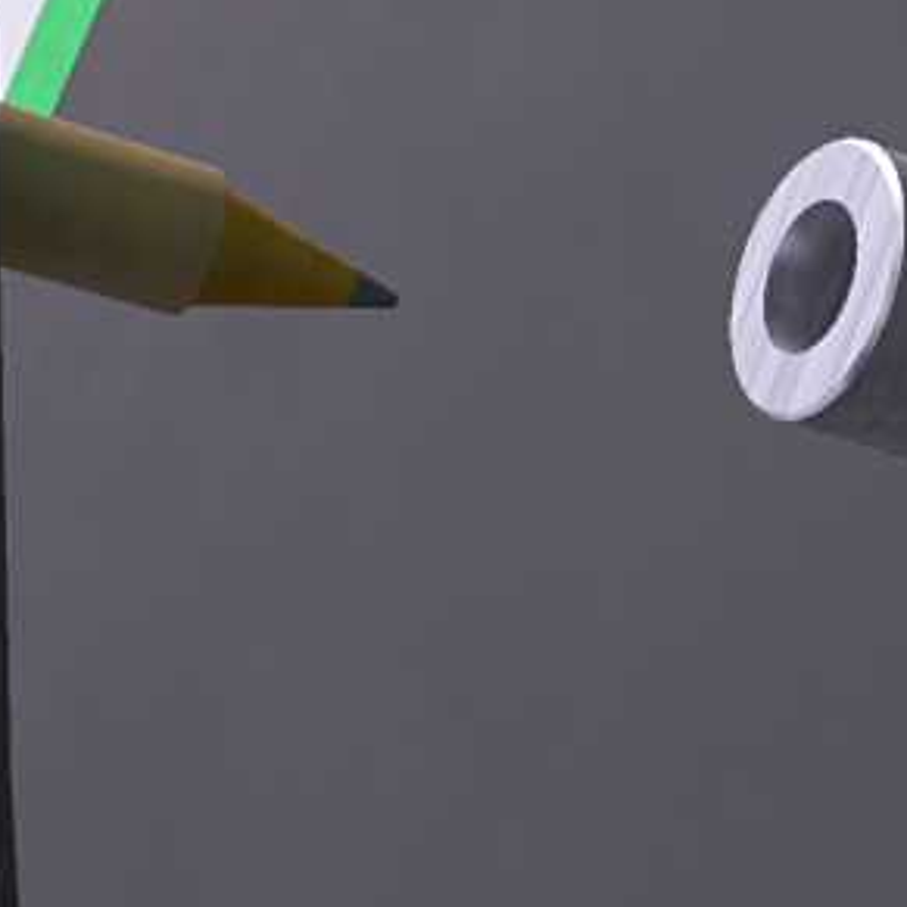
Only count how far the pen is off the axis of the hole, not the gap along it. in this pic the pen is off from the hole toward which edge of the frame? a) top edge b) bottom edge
b
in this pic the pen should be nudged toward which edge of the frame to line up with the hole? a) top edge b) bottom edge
a
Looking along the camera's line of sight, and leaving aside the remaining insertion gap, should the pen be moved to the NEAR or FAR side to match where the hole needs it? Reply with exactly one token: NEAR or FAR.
NEAR
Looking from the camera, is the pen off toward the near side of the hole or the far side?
Far side
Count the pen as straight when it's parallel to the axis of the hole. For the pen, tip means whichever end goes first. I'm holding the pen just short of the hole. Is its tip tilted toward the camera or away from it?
Away from the camera.
